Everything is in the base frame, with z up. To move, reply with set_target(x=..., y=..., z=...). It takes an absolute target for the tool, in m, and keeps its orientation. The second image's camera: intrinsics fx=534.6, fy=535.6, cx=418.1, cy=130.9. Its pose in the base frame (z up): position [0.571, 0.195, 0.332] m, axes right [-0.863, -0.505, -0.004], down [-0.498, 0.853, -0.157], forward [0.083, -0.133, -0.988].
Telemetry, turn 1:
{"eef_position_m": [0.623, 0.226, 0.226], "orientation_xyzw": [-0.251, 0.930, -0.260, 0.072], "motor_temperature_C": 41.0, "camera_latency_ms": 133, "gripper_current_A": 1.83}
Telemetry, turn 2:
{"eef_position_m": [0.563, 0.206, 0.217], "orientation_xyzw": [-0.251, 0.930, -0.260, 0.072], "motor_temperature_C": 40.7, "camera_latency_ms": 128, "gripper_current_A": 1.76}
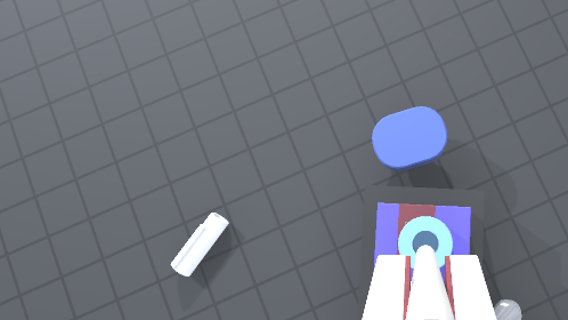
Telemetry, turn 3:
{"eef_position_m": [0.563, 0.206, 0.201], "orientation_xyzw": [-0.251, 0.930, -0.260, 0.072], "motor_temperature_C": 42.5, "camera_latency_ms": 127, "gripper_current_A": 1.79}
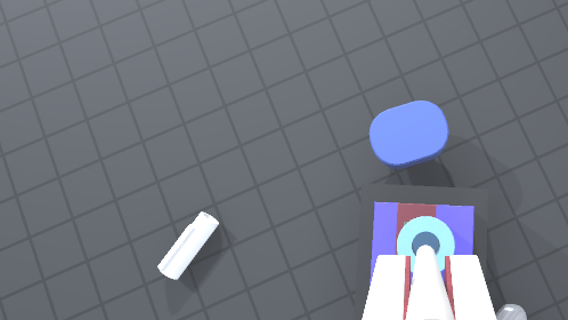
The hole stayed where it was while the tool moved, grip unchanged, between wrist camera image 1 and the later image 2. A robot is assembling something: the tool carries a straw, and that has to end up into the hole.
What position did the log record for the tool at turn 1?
[0.623, 0.226, 0.226]

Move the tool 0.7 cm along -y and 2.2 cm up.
set_target(x=0.563, y=0.199, z=0.223)
